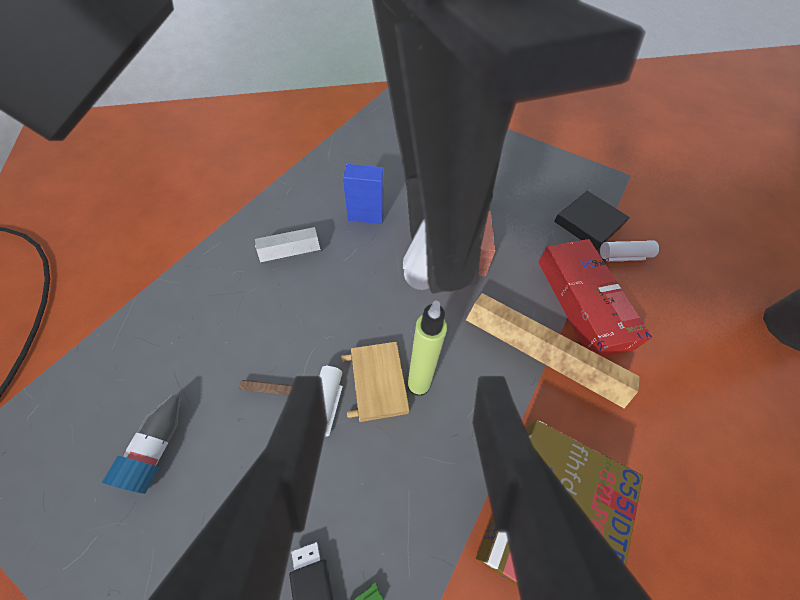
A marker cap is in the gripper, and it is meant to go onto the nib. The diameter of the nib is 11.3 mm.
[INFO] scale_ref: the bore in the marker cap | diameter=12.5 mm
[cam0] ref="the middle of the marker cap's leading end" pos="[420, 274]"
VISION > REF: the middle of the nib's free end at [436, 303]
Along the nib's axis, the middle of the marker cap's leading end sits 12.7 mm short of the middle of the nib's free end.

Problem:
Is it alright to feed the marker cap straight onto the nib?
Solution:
Not yet. Swing the marker cap's tail end 12° left and 12° to the far side, pivoting on its lower end. Move the marker cap 9.3 mm right and 5.6 mm to the near side. Then slide it straight on.
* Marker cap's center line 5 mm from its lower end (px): [423, 270]
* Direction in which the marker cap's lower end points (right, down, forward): [-0.20, 0.30, 0.93]
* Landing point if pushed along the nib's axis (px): [418, 290]
